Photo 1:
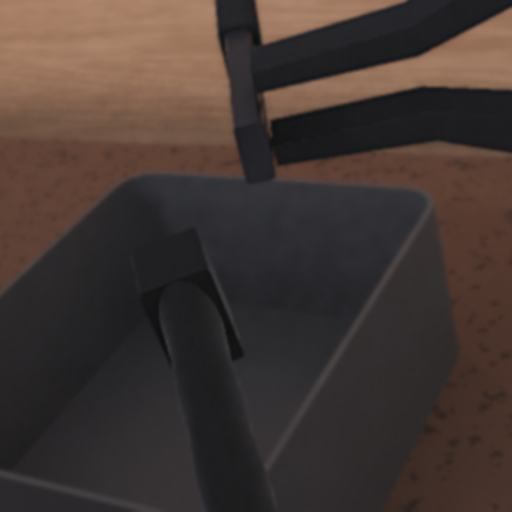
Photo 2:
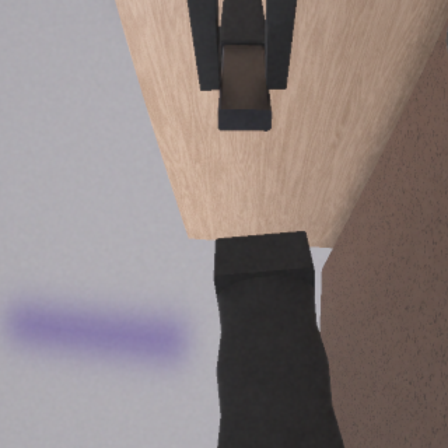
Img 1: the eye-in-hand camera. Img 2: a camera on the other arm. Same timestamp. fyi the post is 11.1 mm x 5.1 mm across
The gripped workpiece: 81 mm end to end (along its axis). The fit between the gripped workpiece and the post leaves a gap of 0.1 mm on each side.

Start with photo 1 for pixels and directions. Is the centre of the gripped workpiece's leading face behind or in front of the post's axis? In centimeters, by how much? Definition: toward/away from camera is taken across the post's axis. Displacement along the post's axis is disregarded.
behind, 0.53 cm
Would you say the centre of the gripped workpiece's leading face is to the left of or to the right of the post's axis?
left
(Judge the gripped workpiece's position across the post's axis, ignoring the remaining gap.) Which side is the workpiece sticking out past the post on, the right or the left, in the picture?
left
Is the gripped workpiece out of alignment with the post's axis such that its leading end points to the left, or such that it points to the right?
left
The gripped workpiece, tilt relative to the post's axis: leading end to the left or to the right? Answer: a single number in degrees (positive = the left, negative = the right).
+8
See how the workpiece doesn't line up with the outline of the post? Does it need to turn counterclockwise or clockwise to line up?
clockwise
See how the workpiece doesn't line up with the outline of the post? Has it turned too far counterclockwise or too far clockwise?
counterclockwise
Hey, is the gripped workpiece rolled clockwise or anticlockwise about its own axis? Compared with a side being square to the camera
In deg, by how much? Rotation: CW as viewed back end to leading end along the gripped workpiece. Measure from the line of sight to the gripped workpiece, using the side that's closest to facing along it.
anticlockwise, 7°
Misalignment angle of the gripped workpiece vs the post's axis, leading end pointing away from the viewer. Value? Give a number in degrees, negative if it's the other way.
+1
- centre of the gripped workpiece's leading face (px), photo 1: (181, 281)
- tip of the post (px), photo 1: (254, 153)
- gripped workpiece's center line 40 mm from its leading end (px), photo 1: (233, 480)
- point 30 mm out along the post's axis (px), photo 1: (267, 261)
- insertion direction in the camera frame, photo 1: [0.01, -0.41, 0.91]
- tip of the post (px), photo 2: (244, 120)
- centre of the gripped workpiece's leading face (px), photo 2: (262, 256)
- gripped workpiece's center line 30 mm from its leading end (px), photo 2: (274, 387)
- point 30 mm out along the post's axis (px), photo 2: (247, 213)
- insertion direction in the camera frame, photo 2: [-0.05, -0.68, 0.73]
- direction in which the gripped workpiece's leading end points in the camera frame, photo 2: [-0.06, -0.56, 0.83]
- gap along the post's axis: 2.63 cm
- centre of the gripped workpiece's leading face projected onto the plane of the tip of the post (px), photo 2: (257, 173)
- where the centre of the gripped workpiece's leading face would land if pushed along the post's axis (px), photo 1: (180, 186)
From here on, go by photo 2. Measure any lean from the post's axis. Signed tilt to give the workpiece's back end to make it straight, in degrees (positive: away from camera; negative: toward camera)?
+8°
